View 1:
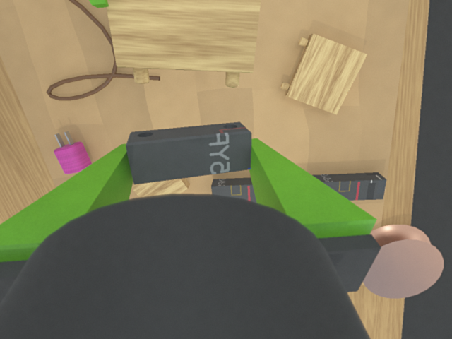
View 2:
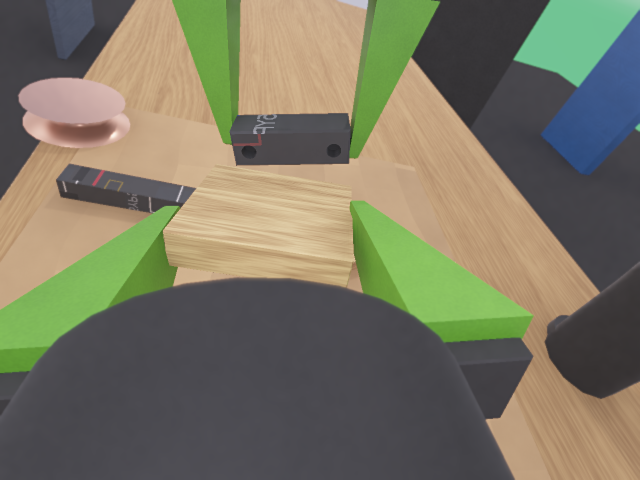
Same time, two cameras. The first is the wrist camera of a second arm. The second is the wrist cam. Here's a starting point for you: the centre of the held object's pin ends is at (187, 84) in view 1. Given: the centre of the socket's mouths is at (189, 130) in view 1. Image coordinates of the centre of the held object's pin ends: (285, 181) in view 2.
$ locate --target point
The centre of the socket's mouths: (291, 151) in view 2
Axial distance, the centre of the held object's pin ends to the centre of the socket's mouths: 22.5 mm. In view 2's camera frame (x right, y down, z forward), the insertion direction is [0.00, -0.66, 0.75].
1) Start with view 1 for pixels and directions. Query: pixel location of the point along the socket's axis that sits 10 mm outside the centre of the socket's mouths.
(187, 111)
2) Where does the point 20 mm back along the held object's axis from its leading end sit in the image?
(186, 39)
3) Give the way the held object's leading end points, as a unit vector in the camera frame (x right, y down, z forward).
[-0.05, 0.83, 0.55]
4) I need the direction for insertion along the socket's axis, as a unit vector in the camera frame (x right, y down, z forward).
[0.03, 0.90, 0.44]
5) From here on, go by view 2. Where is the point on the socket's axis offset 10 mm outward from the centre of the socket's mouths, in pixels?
(290, 161)
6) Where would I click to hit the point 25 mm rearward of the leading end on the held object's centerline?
(277, 205)
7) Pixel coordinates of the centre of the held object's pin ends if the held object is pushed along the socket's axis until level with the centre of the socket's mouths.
(288, 158)
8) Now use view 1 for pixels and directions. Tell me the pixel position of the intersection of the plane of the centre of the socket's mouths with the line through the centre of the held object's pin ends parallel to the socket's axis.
(191, 128)
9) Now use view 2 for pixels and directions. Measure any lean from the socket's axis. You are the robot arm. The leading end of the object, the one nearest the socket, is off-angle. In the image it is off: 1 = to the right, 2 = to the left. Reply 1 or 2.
1
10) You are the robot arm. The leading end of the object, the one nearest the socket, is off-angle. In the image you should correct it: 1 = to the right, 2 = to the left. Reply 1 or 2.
2
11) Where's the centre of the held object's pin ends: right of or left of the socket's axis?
Left
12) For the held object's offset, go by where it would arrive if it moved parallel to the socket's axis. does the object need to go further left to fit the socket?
no
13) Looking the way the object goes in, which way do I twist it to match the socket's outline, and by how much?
Counterclockwise, 9°
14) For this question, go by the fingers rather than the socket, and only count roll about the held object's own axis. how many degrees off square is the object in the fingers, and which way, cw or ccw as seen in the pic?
7° cw
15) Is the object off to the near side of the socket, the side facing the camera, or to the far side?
far
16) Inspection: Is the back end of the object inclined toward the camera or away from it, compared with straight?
The back end is inclined 8° toward the camera.
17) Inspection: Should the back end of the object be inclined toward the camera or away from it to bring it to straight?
The back end should be inclined 8° away from the camera.
